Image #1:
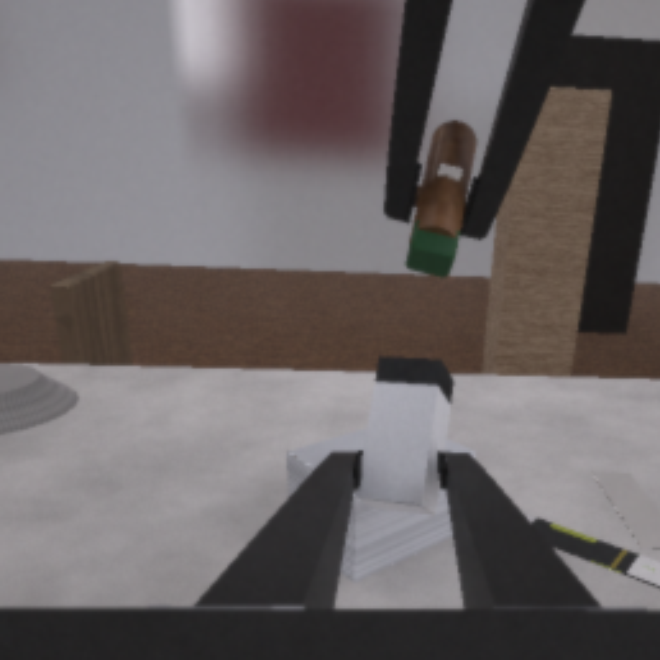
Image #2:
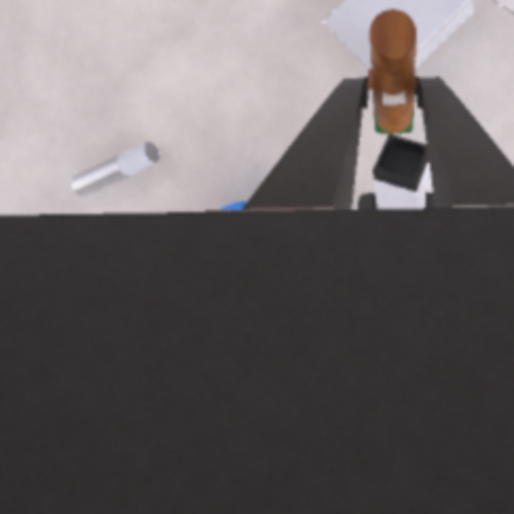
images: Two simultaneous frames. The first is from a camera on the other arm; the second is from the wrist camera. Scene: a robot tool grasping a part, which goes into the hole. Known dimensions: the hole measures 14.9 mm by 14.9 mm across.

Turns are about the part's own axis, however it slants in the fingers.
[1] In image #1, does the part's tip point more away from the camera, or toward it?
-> toward
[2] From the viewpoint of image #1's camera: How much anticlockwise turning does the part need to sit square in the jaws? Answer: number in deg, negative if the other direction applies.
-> 0
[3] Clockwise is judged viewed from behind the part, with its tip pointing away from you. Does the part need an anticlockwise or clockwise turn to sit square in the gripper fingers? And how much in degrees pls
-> 0 degrees
